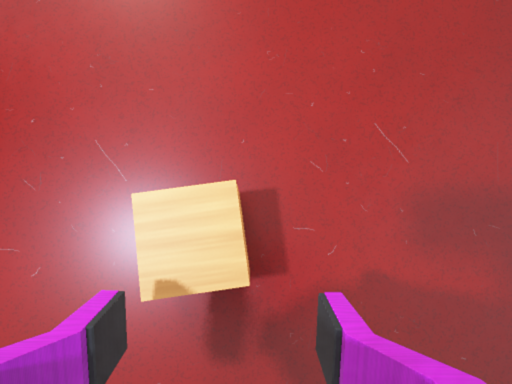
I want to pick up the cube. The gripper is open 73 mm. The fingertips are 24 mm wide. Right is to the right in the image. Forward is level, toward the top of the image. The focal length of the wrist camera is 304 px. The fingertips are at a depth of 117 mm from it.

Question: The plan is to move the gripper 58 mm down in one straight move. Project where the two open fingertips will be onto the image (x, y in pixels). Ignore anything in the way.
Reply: [167, 290] and [294, 291]

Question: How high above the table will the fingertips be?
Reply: 18 mm

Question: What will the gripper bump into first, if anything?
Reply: The cube

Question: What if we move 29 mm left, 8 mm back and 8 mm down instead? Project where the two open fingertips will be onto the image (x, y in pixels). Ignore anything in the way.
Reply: [60, 334] and [241, 336]

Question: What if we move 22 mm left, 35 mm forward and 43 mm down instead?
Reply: [121, 228] and [257, 230]
